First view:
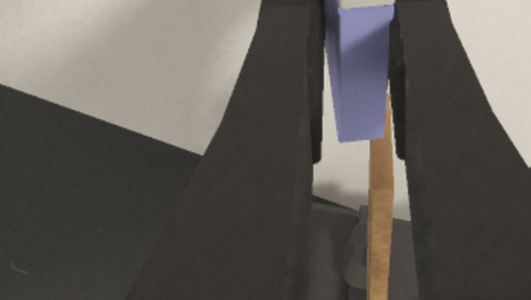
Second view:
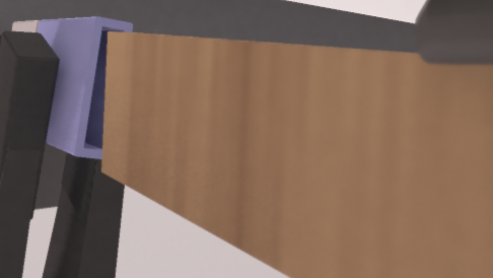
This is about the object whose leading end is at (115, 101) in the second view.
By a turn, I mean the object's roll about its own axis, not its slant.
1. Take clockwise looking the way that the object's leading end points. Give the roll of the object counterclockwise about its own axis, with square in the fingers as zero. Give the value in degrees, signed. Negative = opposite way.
-9
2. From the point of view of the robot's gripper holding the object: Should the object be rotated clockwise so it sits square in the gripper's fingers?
No
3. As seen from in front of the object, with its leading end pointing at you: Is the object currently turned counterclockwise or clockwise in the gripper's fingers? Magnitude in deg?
9° counterclockwise
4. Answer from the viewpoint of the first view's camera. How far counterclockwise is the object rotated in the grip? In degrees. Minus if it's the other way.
9
